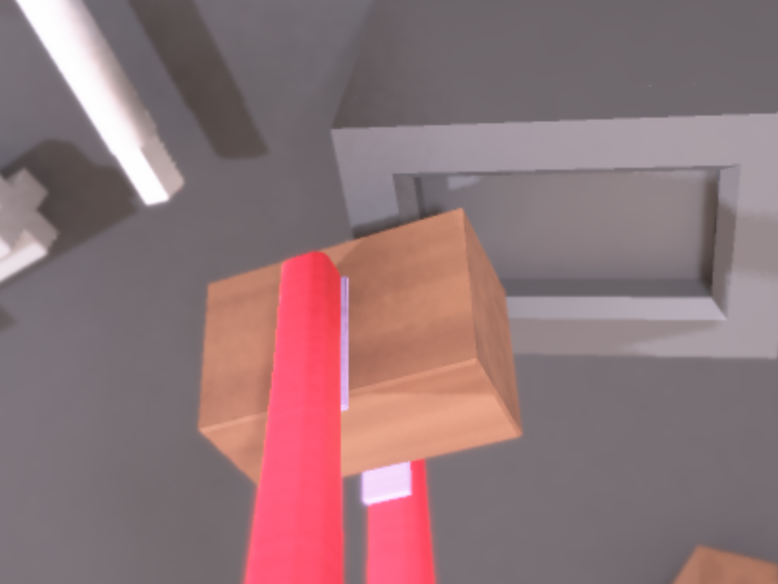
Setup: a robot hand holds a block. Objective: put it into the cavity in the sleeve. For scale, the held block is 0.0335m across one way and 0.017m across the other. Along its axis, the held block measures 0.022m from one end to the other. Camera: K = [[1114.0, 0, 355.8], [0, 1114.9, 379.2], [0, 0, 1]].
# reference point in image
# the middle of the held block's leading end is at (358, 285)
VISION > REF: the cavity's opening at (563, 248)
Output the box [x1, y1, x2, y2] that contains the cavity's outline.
[410, 180, 721, 308]
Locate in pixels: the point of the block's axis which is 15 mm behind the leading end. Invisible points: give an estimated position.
(360, 383)
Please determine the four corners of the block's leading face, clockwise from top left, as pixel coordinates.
(208, 281), (461, 205), (504, 289), (270, 353)
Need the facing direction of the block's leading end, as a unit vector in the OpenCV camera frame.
[-0.02, -0.83, 0.56]
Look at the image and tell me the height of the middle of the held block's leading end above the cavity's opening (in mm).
5
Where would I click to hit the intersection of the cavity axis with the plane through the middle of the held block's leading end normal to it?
(560, 276)
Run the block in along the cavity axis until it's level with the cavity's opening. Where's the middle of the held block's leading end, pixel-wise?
(365, 258)
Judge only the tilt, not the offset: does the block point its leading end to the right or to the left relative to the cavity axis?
Left
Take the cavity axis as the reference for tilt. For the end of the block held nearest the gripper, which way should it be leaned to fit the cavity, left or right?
left
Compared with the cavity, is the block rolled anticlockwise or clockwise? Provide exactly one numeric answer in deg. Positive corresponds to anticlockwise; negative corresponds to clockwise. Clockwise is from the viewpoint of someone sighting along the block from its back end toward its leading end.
+13
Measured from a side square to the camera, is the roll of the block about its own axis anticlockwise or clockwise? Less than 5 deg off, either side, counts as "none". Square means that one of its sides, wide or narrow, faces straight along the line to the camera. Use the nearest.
Anticlockwise
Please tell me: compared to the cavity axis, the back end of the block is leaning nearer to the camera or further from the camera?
Further
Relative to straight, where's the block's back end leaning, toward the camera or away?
It's leaning away from the camera.
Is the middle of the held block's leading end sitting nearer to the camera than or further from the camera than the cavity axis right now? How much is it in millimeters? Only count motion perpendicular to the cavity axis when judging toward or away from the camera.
8 mm further
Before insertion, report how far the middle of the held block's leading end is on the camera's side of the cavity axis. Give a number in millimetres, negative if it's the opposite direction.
-8
